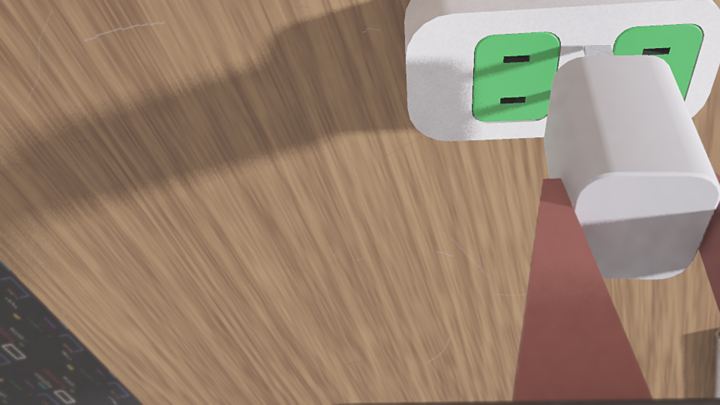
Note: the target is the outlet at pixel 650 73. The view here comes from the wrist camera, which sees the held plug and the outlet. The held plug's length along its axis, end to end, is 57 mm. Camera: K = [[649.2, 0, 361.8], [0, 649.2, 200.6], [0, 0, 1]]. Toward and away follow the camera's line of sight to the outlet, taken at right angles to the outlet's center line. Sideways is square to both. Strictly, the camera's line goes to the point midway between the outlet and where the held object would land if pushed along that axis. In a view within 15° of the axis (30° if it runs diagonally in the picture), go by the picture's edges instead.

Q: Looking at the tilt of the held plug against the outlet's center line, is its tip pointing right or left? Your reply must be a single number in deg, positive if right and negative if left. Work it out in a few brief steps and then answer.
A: Tip at (592, 68)
50 mm back along its center line: (629, 205)
If it were straight, that would be at (650, 197)
The difference has a component of 22.3 px left
At about 5.28 px/mm, that's 22.3 / 5.28 = 4.2 mm
Its rear end leans asin(4.2 / 50) = 5° that way, so its tip points right
=> 5
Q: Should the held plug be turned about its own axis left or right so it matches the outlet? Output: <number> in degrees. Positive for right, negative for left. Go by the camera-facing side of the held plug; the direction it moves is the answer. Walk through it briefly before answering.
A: Across its tip, its midline runs from (579, 68) to (605, 68)
Matched to the outlet, that would run from (579, 68) to (605, 68)
So it's rolled about 0°
=> 0
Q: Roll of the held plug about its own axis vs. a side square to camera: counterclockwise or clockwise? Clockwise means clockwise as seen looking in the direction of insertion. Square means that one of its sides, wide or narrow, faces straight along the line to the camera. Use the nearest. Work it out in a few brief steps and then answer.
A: Across its tip, its midline runs from (579, 68) to (605, 68)
Square to the camera, that would run from (579, 72) to (604, 64)
So it's rolled about 21° clockwise
=> clockwise
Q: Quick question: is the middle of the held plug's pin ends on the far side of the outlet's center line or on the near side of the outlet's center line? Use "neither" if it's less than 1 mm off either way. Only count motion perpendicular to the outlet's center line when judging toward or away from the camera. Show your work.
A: Tip at (592, 68), outlet at (650, 73)
Gap along the axis ≈ 2.1 mm
Pushed straight in, it lands at (590, 64)
Its miss has a component of 35.4 px to the near side
Scale that way ≈ 3.1 px/mm
Offset = 35.4 / 3.1 = 11.4 mm
=> near side
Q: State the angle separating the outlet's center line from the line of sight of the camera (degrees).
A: 37 deg
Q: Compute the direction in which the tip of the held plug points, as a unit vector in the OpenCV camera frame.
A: [0.10, -0.70, 0.70]
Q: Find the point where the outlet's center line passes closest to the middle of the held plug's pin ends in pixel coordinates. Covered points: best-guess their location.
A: (653, 77)
